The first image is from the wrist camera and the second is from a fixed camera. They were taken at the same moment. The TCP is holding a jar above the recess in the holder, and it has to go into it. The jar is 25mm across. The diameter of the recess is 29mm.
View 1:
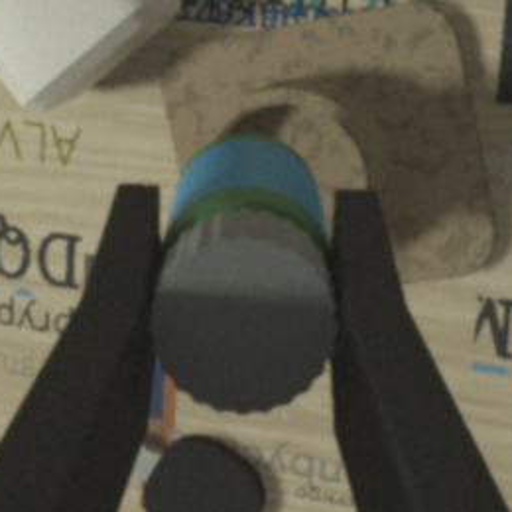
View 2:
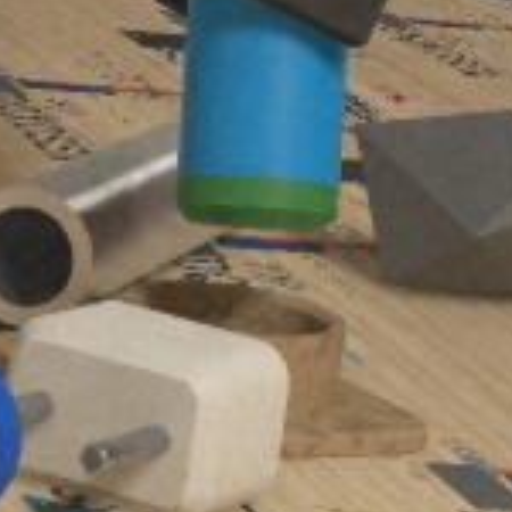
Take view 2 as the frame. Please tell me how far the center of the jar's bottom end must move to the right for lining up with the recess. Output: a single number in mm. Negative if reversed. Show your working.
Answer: Leading end at [255, 225], recess at [234, 308]
Gap along the axis ≈ 14.2 mm
Pushed straight in, it lands at [242, 314]
Its miss has a component of 8.6 px to the right
Scale that way ≈ 6.48 px/mm
Offset = 8.6 / 6.48 = 1.3 mm
Answer: -1.3
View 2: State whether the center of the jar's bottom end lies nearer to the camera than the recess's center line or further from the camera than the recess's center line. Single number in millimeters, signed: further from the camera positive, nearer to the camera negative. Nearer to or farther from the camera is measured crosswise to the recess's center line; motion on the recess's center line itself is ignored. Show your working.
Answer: View 2: leading end at [255, 225], recess at [234, 308]
View 1: leading end at [247, 200], recess at [287, 183]
Let g be the gap along the axis, d the offset away from view 2's camera, and s the offset to the right in view 2
s ≈ 1.3 mm
In view 2 it looks 13.1 mm out along the axis: 0.97 g + 0.22 d = 13.1
In view 1 it looks -2.5 mm across the axis (down is positive): 0.93 d + 0.36 s = -2.5
Solving: g = 14.2 mm, d = -3.2 mm
Answer: -3.2
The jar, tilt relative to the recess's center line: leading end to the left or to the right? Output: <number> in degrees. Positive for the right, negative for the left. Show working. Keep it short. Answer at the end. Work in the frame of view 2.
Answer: Leading end at [255, 225]
30 mm back along its center line: [267, 31]
If it were straight, that would be at [282, 33]
The difference has a component of 15.7 px to the left
At about 6.55 px/mm, that's 15.7 / 6.55 = 2.4 mm
Its back end leans asin(2.4 / 30) = 5° that way, so its leading end points to the right
Answer: 5
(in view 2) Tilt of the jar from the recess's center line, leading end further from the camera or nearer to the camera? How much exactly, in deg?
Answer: Nearer, 15 degrees
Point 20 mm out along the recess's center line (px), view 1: [257, 211]
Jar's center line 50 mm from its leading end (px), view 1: [244, 309]
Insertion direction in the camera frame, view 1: [0.27, -0.13, 0.95]
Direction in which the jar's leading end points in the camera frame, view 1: [0.00, -0.17, 0.99]
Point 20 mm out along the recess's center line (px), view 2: [252, 183]
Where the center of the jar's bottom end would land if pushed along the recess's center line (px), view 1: [268, 181]
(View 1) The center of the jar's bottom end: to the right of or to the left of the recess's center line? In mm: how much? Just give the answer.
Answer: Left, 3.5 mm
